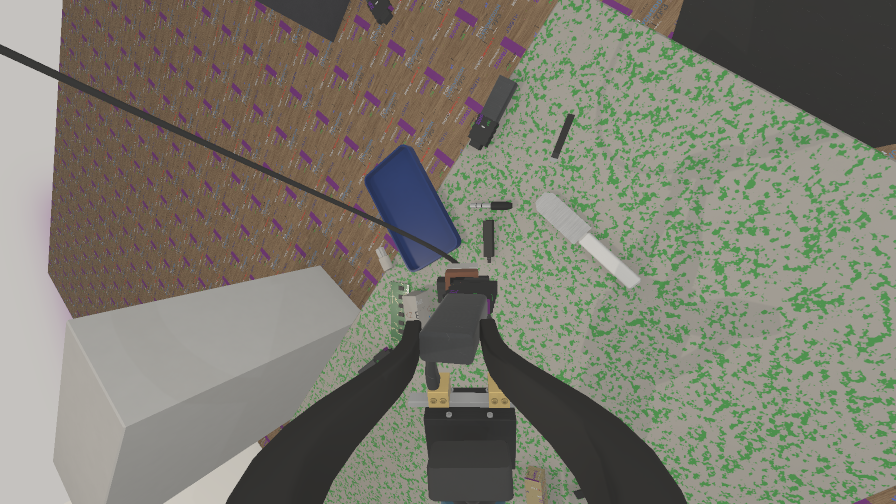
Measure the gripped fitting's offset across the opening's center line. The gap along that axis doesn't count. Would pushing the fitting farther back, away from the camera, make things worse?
No

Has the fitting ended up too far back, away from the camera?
No

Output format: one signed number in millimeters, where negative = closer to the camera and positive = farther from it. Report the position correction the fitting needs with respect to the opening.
3

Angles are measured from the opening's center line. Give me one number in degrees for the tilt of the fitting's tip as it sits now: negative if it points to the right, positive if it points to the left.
-9.5°

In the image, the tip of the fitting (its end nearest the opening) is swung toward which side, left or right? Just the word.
right

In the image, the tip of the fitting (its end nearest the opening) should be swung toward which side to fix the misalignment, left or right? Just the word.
left

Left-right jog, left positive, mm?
10 mm
